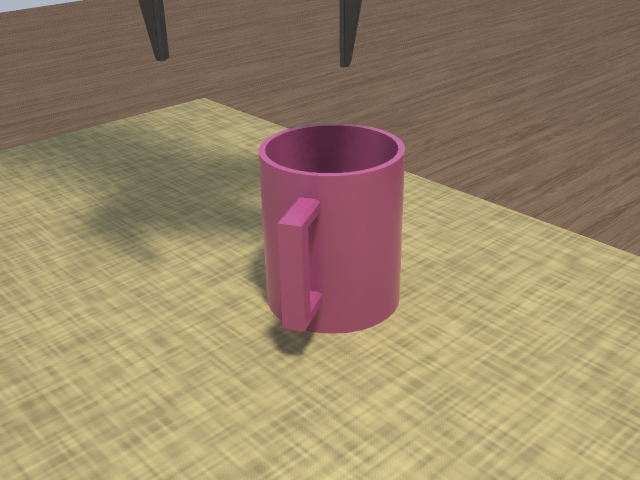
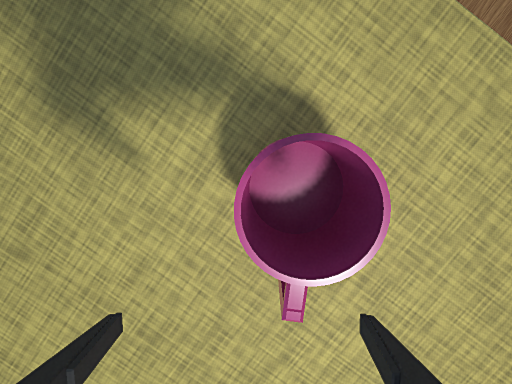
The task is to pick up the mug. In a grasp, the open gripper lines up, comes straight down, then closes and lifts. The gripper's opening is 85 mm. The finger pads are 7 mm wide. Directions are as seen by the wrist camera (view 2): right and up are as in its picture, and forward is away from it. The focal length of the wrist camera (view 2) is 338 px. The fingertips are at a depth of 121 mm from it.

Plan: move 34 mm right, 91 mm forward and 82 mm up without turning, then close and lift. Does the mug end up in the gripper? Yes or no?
No

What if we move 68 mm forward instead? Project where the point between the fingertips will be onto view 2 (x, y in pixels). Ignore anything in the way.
(245, 275)
